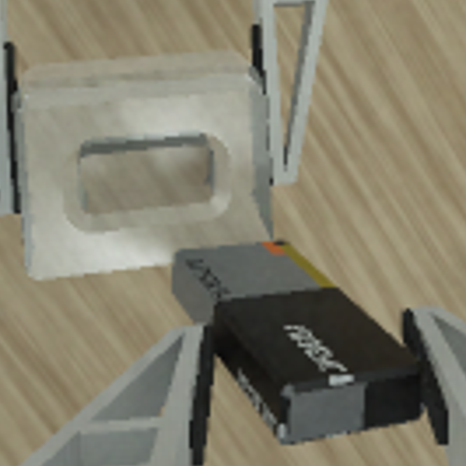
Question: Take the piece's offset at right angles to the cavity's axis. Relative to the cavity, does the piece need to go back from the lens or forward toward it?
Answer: Forward toward the lens, 14.1 mm.

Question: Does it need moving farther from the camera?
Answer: No.

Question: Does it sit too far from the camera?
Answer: Yes.

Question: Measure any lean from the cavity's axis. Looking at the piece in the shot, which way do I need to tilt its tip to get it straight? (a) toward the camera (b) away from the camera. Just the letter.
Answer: b

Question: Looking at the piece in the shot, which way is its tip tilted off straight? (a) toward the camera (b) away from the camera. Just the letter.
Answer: a

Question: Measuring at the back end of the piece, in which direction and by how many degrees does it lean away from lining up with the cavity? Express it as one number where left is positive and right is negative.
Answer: -11°

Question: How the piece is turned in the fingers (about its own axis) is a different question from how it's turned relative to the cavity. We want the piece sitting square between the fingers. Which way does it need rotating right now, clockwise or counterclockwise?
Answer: It needs rotating counterclockwise, by 7°.

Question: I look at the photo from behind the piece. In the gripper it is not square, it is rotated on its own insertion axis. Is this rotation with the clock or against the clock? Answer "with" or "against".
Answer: with

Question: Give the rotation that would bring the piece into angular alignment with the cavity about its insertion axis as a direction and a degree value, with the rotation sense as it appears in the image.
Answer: anticlockwise 6 deg

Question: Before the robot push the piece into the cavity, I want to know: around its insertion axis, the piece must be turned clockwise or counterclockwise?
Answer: Counterclockwise

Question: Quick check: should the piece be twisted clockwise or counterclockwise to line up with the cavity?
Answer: counterclockwise

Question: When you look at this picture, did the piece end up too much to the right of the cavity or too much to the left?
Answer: right
